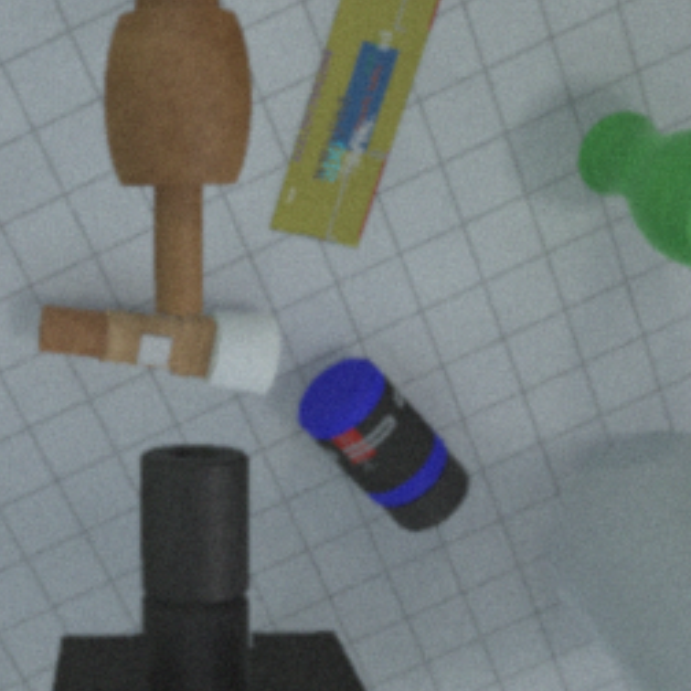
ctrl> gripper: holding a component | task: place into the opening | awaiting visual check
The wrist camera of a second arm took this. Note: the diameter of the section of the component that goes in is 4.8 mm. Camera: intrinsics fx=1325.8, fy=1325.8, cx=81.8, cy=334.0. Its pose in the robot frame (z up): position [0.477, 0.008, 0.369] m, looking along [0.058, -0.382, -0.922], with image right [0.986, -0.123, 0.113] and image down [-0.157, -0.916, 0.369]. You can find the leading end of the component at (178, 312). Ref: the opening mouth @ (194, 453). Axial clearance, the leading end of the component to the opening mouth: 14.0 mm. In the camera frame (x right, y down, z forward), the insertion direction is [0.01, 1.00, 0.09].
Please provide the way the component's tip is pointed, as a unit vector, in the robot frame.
[-0.14, -0.95, 0.28]

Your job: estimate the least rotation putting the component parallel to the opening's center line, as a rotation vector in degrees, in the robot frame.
[0, 0, 0]

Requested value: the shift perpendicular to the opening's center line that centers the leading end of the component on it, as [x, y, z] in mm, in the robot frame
[1.4, -0.1, 0.4]

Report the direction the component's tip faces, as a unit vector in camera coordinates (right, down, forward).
[0.01, 1.00, 0.09]

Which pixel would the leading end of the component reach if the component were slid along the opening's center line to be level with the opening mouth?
(179, 452)

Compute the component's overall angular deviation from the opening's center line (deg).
0 degrees
